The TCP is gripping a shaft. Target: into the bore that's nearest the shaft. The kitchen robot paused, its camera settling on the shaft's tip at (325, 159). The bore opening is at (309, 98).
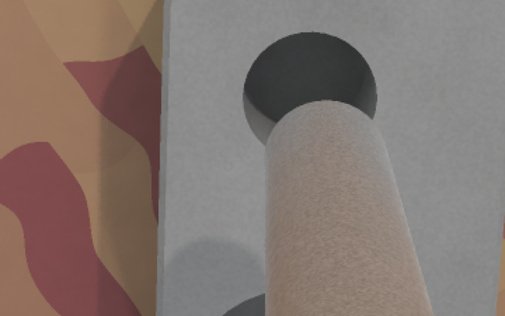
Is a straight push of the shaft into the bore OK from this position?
Yes. It's lined up and straight, so guide it straight in.
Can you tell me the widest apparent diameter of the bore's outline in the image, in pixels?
134 px
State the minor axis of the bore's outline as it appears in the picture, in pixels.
130 px
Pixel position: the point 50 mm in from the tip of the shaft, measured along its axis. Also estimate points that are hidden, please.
(347, 309)
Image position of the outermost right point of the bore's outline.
(377, 98)
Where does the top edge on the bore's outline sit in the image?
(310, 32)
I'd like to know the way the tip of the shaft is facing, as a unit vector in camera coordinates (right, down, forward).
[0.01, -0.28, 0.96]
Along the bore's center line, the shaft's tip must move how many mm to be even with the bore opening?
Can't tell exactly from nearly end-on: about 25 to 49 mm. A look from the side would help.
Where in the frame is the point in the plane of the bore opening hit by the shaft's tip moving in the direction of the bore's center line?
(315, 104)
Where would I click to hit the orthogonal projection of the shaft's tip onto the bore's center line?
(319, 152)
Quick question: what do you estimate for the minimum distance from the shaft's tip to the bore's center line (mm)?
1.3 mm
